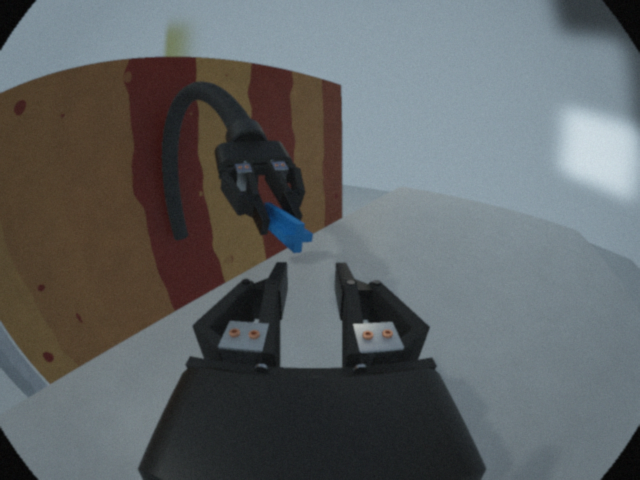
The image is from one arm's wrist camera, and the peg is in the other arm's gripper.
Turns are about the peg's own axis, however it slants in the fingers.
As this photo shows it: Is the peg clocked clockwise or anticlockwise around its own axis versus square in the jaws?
clockwise

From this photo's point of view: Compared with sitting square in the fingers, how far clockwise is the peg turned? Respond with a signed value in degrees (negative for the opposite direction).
7

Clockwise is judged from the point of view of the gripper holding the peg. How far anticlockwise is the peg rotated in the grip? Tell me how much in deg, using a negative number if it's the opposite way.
7

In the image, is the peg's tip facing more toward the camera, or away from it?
toward
